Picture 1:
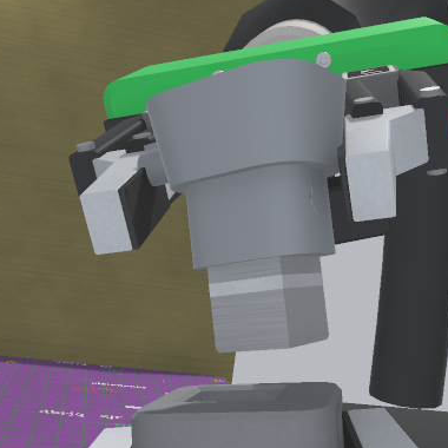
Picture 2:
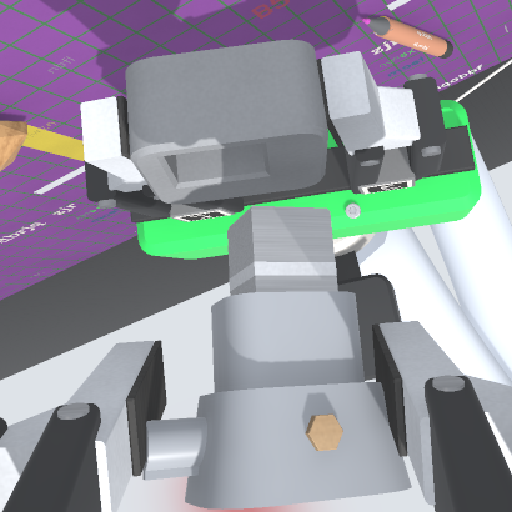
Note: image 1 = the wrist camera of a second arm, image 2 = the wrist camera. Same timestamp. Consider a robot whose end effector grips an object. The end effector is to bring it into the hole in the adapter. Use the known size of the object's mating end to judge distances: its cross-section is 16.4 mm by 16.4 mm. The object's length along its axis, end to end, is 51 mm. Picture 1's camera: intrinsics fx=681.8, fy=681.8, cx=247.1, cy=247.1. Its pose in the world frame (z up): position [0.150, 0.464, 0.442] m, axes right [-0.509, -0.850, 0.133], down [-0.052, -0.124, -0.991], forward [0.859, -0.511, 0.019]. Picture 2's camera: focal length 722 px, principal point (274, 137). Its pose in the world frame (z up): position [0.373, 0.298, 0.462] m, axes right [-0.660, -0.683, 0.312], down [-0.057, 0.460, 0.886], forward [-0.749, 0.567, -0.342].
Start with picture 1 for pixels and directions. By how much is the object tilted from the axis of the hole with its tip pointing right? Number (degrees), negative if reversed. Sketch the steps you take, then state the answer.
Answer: Tip at (273, 346)
50 mm back along its center line: (246, 99)
If it were straight, that would be at (260, 96)
The difference has a component of 13.5 px left
At about 4.94 px/mm, that's 13.5 / 4.94 = 2.7 mm
Its tail end leans asin(2.7 / 50) = 3° that way, so its tip points right
Answer: 3

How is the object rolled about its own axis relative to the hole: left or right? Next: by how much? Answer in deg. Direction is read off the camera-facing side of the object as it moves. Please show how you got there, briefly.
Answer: Across its tip, its midline runs from (241, 348) to (308, 343)
Matched to the hole, that would run from (235, 349) to (313, 342)
So it's rolled about 22° left
Answer: 22° left

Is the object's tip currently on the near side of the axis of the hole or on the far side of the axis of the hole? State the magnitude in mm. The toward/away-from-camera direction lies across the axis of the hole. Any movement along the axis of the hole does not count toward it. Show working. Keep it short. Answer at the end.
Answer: Picture 1: tip at (273, 346), hole at (232, 392)
Picture 2: tip at (276, 217), hole at (217, 167)
Let g be the gap along the axis, d the offset away from picture 1's camera, and s the offset to the right in picture 1
s ≈ 8.9 mm
In picture 1 it looks 8.5 mm out along the axis: 0.99 g + 0.15 d = 8.5
In picture 2 it looks 11.5 mm out along the axis: 0.95 g - 0.32 d - 0.09 s = 11.5
Solving: g = 9.9 mm, d = -8.9 mm
Answer: 8.9 mm to the near side

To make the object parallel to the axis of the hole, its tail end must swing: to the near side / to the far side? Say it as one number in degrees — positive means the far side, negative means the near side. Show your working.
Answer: If it were straight, the object would be seen about 85° from end-on
It's seen about 86° from end-on
Its tail end leans 86 - 85 = 1° to the far side, so its tip points to the near side
Answer: -1

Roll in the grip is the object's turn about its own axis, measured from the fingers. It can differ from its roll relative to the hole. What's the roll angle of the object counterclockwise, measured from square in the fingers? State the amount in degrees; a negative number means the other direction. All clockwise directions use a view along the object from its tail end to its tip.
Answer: -22
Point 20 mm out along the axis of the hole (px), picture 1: (227, 297)
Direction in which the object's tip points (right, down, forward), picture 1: [0.11, 0.99, -0.08]
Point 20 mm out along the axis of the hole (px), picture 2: (227, 266)
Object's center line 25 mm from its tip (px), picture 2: (286, 344)
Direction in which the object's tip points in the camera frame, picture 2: [-0.07, -0.93, 0.36]
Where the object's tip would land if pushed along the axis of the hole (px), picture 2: (270, 171)
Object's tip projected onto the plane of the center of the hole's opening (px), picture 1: (276, 397)

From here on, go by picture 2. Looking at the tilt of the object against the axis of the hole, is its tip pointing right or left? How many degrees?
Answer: 3° right
